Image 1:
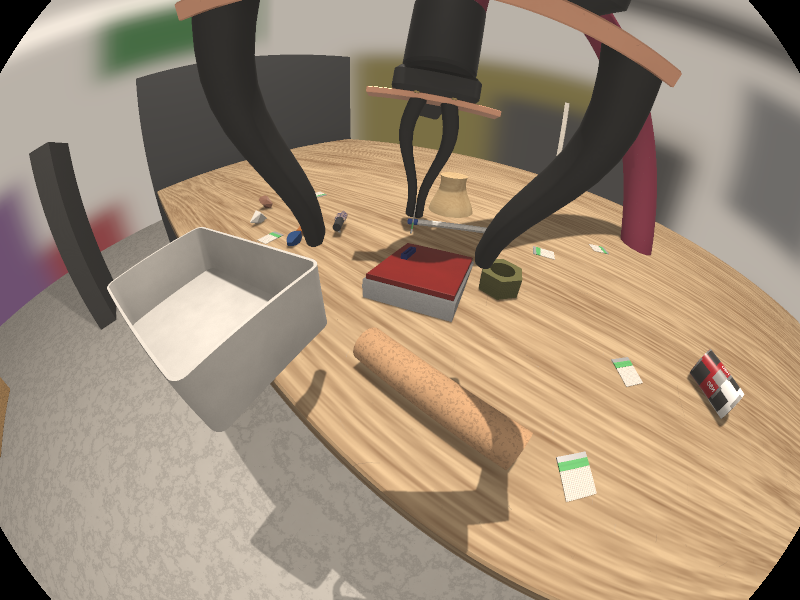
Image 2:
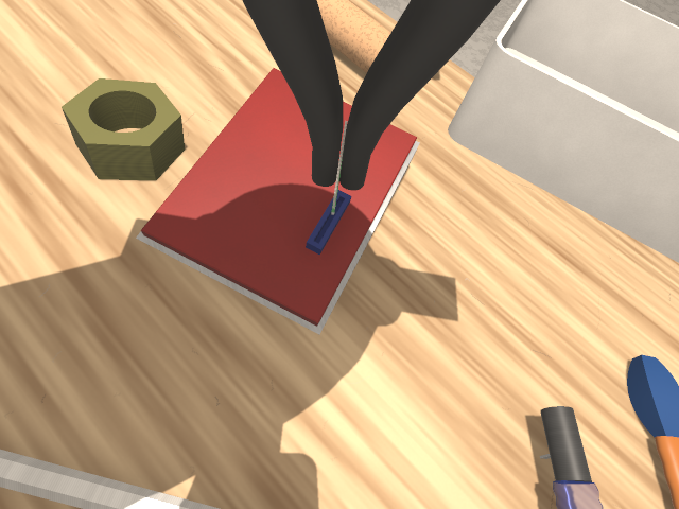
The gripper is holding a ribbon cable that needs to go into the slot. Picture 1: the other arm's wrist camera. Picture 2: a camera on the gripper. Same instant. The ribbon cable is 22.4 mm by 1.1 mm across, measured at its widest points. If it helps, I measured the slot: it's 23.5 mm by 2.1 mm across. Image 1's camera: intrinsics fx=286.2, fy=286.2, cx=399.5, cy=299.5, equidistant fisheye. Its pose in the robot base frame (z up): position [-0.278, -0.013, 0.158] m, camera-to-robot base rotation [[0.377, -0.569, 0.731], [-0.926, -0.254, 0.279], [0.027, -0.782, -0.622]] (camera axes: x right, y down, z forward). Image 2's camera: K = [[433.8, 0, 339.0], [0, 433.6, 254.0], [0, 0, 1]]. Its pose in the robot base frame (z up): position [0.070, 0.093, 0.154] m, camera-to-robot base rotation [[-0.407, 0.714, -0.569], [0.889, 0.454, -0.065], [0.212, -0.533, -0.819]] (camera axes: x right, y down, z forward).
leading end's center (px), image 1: x=410, y=233
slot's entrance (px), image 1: x=408, y=250
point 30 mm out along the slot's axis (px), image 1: x=412, y=221
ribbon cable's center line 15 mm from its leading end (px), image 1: x=413, y=218
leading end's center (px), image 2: x=337, y=184
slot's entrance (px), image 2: x=329, y=218
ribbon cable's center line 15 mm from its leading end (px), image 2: x=338, y=171
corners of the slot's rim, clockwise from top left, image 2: x=340, y=195, x=344, y=197, x=318, y=242, x=313, y=240
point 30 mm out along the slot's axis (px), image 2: x=340, y=176
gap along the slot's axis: 19.1 mm
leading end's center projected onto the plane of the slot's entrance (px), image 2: x=330, y=210
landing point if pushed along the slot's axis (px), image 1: x=408, y=251
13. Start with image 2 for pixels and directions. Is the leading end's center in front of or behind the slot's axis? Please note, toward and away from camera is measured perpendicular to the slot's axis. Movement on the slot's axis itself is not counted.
behind
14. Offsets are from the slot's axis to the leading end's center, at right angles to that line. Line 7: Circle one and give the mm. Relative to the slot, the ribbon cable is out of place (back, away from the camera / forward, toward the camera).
Back, away from the camera, 3.6 mm
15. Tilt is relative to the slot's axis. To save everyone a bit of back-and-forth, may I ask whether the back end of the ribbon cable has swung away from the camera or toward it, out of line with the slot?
Toward
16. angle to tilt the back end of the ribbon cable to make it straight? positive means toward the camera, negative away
-18°
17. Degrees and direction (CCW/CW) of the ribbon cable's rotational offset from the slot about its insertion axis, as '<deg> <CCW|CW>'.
19 CCW
